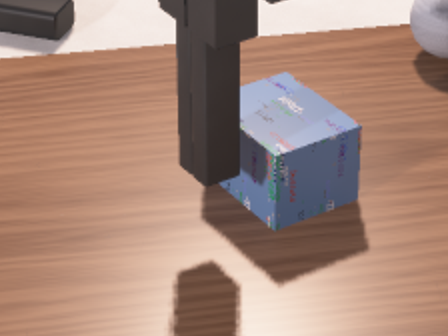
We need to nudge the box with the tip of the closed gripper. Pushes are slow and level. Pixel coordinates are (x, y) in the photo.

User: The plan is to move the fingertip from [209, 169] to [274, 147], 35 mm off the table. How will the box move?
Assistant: It slides, and turns counterclockwise by about 10° (seen from above).
